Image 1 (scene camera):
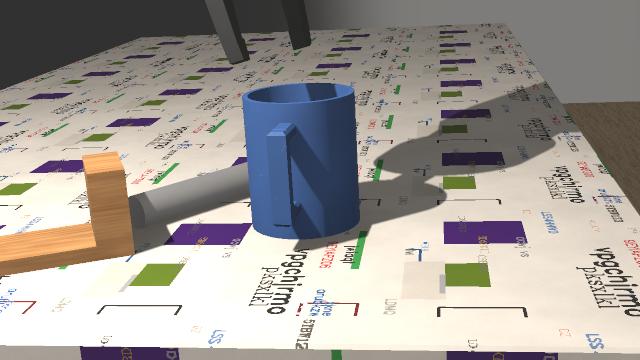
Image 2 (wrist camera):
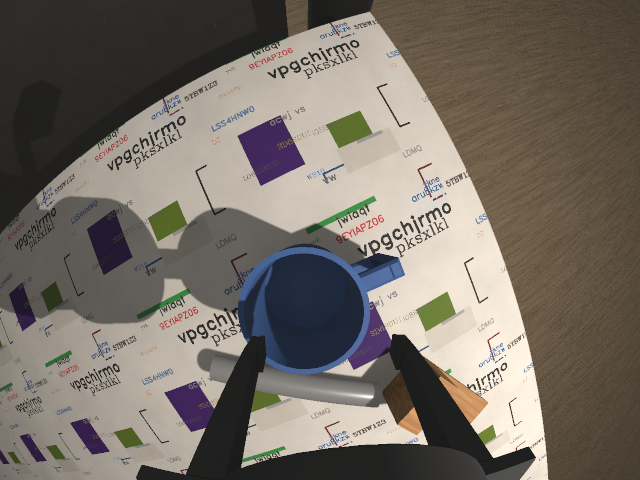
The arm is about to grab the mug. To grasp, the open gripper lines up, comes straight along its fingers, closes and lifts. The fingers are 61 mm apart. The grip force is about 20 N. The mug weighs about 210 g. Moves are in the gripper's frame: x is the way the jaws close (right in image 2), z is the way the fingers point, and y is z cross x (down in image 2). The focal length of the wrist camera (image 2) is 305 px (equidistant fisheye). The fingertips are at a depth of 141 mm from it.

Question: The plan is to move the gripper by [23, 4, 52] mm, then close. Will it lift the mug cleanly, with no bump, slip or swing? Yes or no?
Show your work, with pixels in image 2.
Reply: Open fingertips: [312, 303] and [404, 301]
Their height above the table: 65 mm
Way in: clear.
The fingers overlap it by 27 mm from their tips.
Width at the pads: 4 mm
Once gripped, the pads press on it head-on.
Weight: about 210 g
Center of mass: [312, 293]
The pads can hold that.
Answer: Yes
